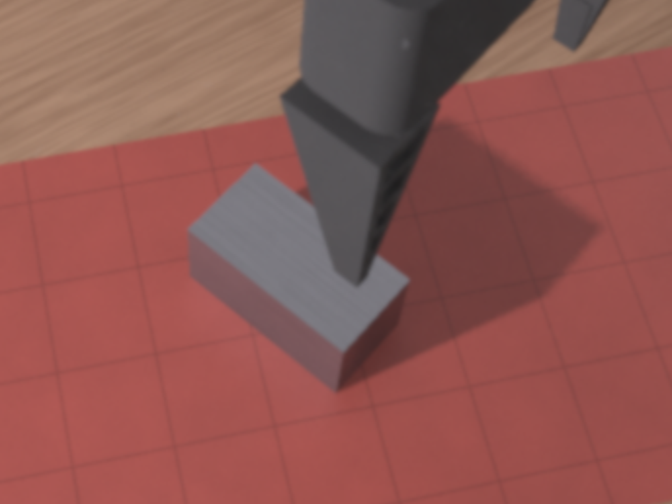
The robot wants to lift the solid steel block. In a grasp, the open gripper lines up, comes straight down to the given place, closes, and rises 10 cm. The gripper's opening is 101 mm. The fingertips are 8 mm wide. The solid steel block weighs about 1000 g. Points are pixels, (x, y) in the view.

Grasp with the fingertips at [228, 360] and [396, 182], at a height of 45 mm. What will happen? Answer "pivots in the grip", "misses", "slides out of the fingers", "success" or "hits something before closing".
misses
